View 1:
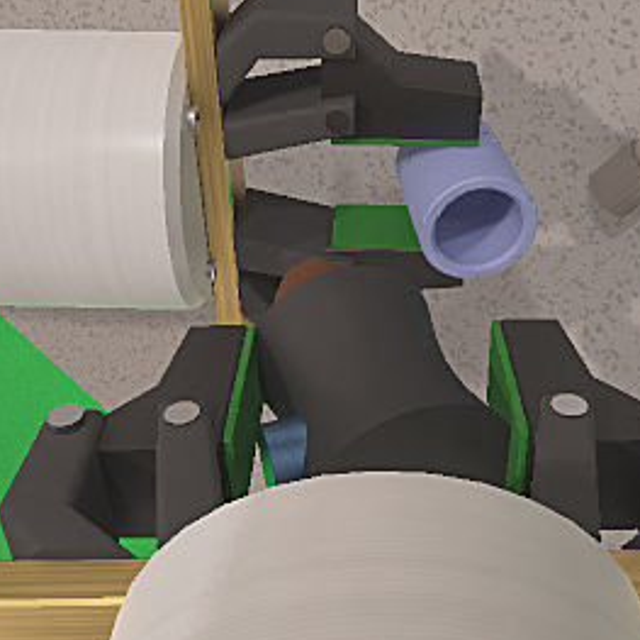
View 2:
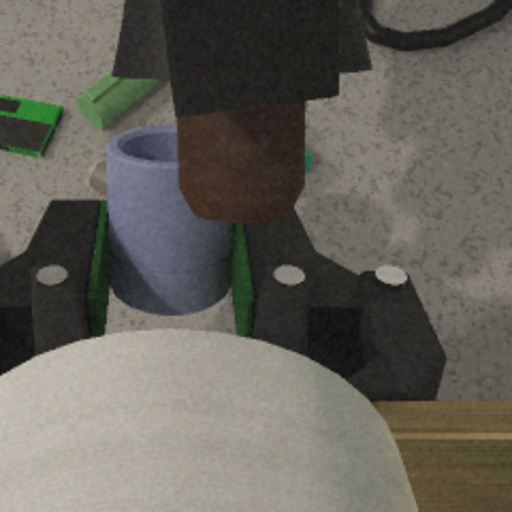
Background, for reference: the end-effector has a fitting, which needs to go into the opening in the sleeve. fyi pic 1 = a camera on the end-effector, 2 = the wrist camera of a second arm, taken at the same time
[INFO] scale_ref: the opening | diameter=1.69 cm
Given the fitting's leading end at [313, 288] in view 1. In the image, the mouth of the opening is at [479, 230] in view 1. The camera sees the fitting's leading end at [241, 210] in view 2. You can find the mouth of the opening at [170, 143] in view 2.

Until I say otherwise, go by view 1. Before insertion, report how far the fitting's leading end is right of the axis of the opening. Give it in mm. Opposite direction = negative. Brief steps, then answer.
Tip at [313, 288], opening at [479, 230]
Gap along the axis ≈ 1.4 mm
Pushed straight in, it lands at [312, 283]
Its miss has a component of 175.6 px left
Scale that way ≈ 5.37 px/mm
Offset = 175.6 / 5.37 = 32.7 mm
Final answer: -32.7
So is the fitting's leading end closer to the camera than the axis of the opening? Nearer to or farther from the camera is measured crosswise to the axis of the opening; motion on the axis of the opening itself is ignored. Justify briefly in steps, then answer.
View 1: tip at [313, 288], opening at [479, 230]
View 2: tip at [241, 210], opening at [170, 143]
Let g be the gap along the axis, d the offset away from view 1's camera, and s the offset to the right in view 1
s ≈ -32.7 mm
In view 1 it looks -3.2 mm out along the axis: 0.6 g + 0.79 d + 0.14 s = -3.2
In view 2 it looks -8.8 mm out along the axis: 0.95 g + 0.09 d + 0.31 s = -8.8
Solving: g = 1.3 mm, d = 0.7 mm
Final answer: No
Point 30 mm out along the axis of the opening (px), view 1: [527, 335]
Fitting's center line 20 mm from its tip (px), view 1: [345, 354]
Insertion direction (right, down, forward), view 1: [-0.14, -0.59, 0.79]
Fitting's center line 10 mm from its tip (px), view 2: [240, 134]
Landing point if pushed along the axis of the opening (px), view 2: [241, 219]
